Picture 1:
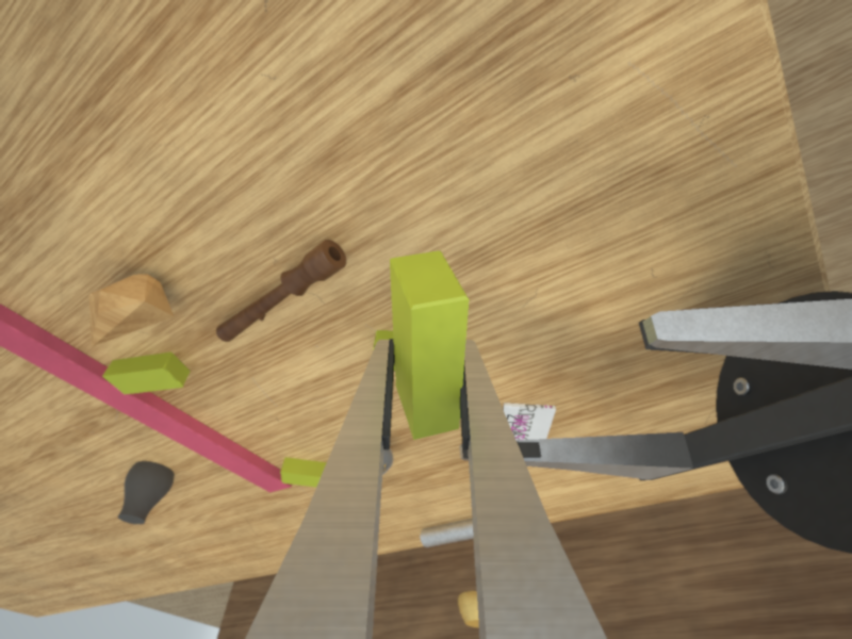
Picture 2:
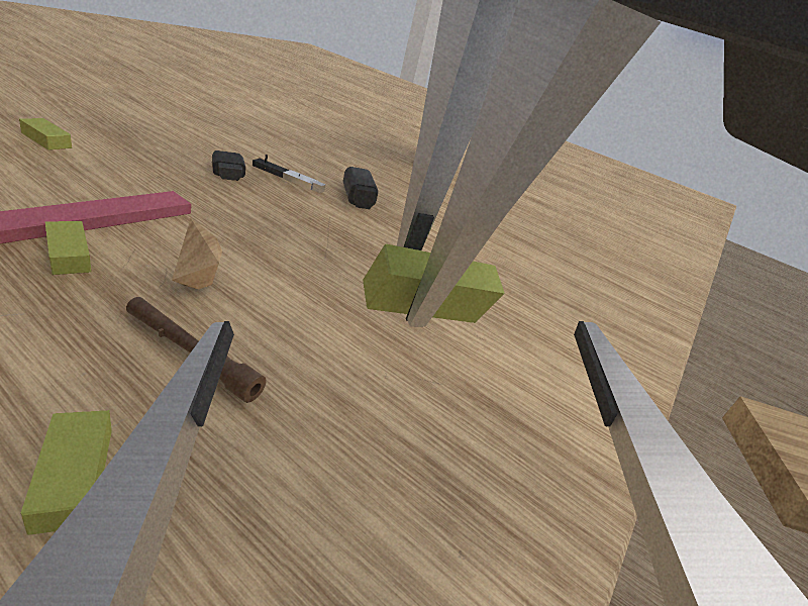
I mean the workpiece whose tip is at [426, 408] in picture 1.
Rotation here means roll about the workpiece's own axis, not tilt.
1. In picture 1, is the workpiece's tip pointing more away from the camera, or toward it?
away
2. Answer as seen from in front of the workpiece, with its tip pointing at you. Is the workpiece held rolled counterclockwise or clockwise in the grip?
clockwise
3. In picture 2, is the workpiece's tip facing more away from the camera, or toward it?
toward
